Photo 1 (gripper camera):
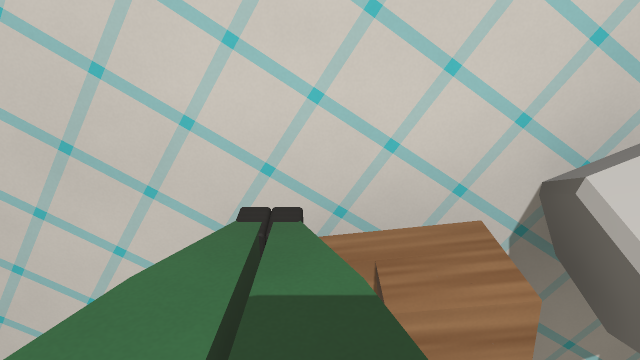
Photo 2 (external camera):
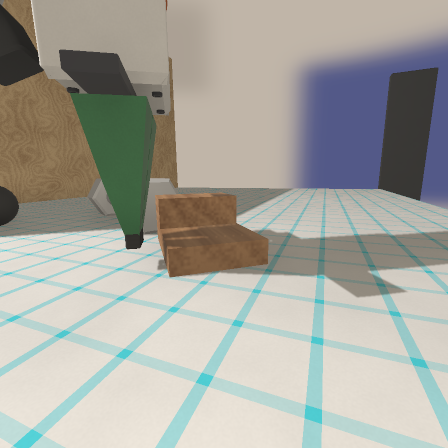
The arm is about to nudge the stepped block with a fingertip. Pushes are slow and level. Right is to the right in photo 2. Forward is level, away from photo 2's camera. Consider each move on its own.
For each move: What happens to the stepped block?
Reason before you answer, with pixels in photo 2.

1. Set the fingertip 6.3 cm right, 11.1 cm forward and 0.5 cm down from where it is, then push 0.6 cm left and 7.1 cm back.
Center of mass: [199, 226]
Path: [235, 219] to [231, 235]
Looking along the push, its line passes 2.4 cm left of the center of mass.
Pushing on the left turns it clockwise.
Answer: It slides, and turns clockwise by about 5° (seen from above).

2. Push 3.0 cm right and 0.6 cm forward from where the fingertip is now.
Center of mass: [199, 226]
Path: [135, 244] to [188, 241]
Looking along the push, its line passes 3.6 cm right of the center of mass.
Pushing on the right turns it counterclockwise.
Answer: It slides, and turns counterclockwise by about 15° (seen from above).

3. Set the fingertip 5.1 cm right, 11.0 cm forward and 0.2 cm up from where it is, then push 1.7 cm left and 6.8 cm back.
Center of mass: [199, 226]
Path: [223, 212] to [200, 225]
Looking along the push, its line passes 0.1 cm left of the center of mass.
The fingertip meets that side 32° from head-on, so it slides along it, and the force ends up left of the center of mass.
That turns it clockwise.
Answer: It slides, and turns clockwise by about 15° (seen from above).

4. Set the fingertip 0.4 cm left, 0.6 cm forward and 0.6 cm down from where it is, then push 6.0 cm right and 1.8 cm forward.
Center of mass: [199, 226]
Path: [134, 252] to [230, 242]
Looking along the push, its line passes 2.4 cm right of the center of mass.
Pushing on the right turns it counterclockwise.
Answer: It slides, and turns counterclockwise by about 40° (seen from above).

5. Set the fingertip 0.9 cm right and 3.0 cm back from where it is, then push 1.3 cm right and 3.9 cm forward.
Center of mass: [199, 226]
Path: [132, 263] to [175, 241]
Looking along the push, its line passes 0.1 cm left of the center of mass.
The fingertip meets that side 54° from head-on, so it slides along it, and the force ends up right of the center of mass.
That turns it counterclockwise.
Answer: It slides, and turns counterclockwise by about 10° (seen from above).
